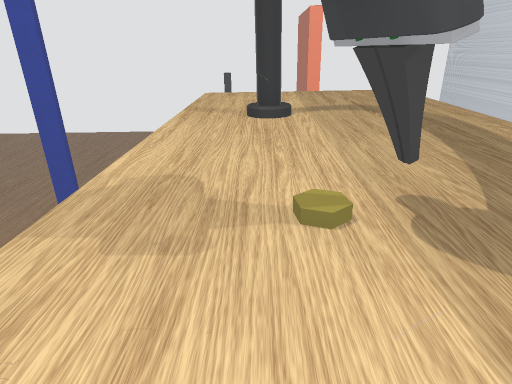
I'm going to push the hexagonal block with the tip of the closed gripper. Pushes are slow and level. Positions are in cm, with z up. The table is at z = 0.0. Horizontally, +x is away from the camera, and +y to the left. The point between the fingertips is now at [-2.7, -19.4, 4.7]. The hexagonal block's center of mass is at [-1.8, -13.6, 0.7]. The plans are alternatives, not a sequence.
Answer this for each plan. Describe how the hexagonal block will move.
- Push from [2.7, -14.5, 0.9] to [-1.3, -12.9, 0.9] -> It slides, and turns counterclockwise by about 35° (seen from above).
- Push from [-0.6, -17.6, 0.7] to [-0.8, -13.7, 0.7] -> It slides, and turns counterclockwise by about 20° (seen from above).
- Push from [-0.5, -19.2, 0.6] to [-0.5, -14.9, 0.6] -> It slides, and turns counterclockwise by about 15° (seen from above).
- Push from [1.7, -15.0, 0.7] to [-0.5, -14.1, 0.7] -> It slides along with almost no turn.
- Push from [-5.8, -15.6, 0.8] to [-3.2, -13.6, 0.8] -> It slides, and turns clockwise by about 25° (seen from above).
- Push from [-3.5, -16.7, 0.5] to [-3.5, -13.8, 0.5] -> It slides, and turns clockwise by about 25° (seen from above).
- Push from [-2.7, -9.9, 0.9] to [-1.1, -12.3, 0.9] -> It slides, and turns clockwise by about 10° (seen from above).
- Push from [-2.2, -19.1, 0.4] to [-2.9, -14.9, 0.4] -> It slides, and turns clockwise by about 15° (seen from above).
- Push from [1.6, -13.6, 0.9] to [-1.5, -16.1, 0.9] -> It slides, and turns clockwise by about 25° (seen from above).
